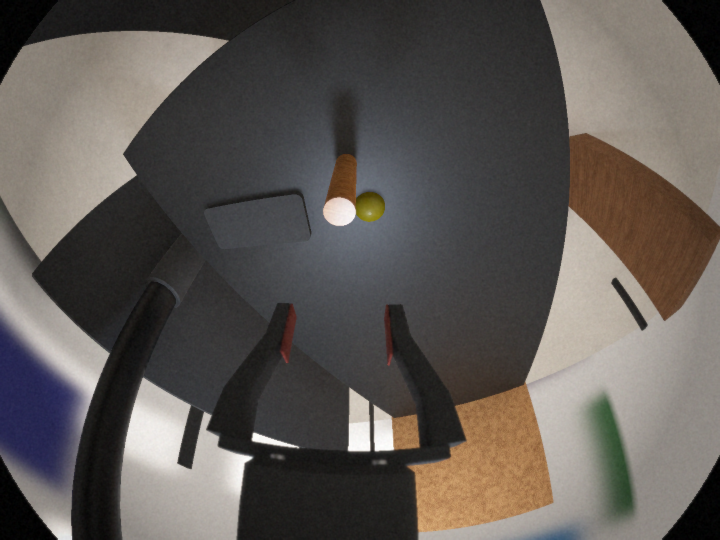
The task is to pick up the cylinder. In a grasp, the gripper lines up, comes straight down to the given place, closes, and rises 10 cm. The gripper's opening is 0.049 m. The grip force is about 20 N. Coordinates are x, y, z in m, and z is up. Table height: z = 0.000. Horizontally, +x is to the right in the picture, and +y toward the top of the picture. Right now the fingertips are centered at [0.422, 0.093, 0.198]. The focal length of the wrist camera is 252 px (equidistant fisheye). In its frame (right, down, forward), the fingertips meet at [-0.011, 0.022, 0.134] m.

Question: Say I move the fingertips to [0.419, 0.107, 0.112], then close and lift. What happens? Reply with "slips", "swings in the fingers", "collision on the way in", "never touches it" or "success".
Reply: success
